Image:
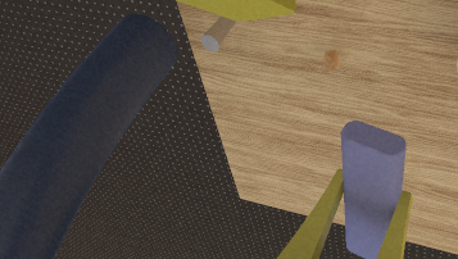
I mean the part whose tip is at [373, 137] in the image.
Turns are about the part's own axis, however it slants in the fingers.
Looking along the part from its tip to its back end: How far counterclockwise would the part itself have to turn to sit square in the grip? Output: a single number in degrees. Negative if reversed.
4
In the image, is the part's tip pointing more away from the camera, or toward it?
toward
